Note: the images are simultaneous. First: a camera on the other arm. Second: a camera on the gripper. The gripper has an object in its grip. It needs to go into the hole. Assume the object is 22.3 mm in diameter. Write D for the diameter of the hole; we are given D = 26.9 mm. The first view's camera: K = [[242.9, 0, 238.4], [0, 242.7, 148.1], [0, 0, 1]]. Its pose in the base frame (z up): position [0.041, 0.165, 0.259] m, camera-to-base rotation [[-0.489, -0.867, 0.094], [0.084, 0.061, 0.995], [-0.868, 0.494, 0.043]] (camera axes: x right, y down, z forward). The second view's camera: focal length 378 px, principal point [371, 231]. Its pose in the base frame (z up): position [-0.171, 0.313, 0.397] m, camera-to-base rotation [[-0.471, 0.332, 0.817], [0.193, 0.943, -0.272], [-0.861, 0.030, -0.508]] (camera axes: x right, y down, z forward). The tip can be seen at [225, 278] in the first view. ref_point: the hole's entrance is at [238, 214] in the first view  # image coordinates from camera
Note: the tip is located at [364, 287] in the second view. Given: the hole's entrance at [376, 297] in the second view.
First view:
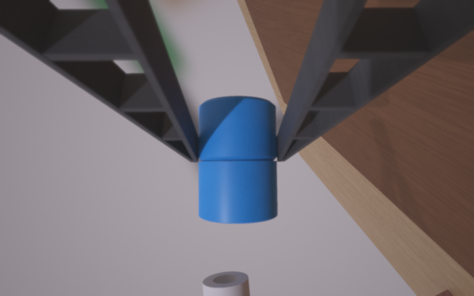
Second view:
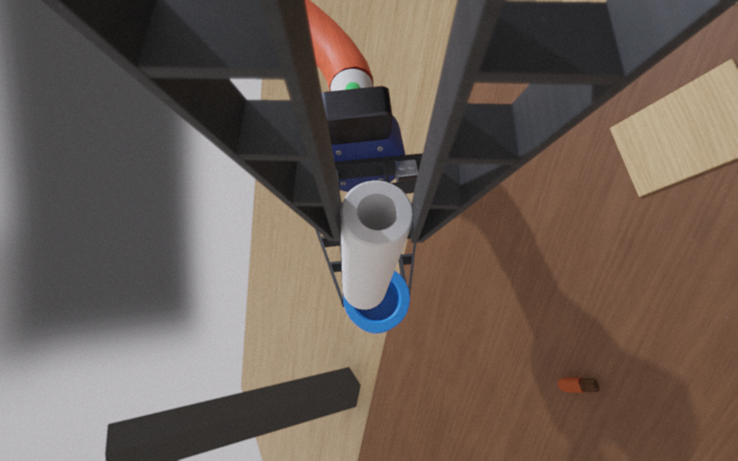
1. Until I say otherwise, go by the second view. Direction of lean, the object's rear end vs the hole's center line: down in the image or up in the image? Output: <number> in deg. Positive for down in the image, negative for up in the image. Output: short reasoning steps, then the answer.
Tip at [364, 287]
50 mm back along its center line: [370, 255]
If it were straight, that would be at [361, 270]
The difference has a component of 15.9 px up in the image
At about 2.5 px/mm, that's 15.9 / 2.5 = 6.4 mm
Its rear end leans asin(6.4 / 50) = 7° that way, so its tip points down in the image
Answer: -7
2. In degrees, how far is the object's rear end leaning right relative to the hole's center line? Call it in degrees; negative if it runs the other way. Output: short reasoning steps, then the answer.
Tip at [364, 287]
50 mm back along its center line: [370, 255]
If it were straight, that would be at [361, 270]
The difference has a component of 8.6 px right
At about 2.54 px/mm, that's 8.6 / 2.54 = 3.4 mm
Its rear end leans asin(3.4 / 50) = 4° that way, so its tip points left
Answer: 4
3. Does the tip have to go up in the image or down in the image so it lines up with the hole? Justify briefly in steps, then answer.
Tip at [364, 287], hole at [376, 297]
Gap along the axis ≈ 30.5 mm
Pushed straight in, it lands at [365, 294]
Its miss has a component of 3.0 px up in the image
Scale that way ≈ 1.7 px/mm
Offset = 3.0 / 1.7 = 1.8 mm
Answer: Down
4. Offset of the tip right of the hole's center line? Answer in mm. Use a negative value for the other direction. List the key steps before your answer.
Tip at [364, 287], hole at [376, 297]
Gap along the axis ≈ 30.5 mm
Pushed straight in, it lands at [365, 294]
Its miss has a component of 11.0 px left
Scale that way ≈ 1.68 px/mm
Offset = 11.0 / 1.68 = 6.5 mm
Answer: -6.5
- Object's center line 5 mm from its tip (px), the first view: [226, 290]
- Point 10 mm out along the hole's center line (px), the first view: [238, 234]
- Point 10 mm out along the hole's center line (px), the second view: [376, 295]
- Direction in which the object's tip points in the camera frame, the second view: [-0.06, 0.40, 0.92]
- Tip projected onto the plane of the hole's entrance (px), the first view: [225, 215]
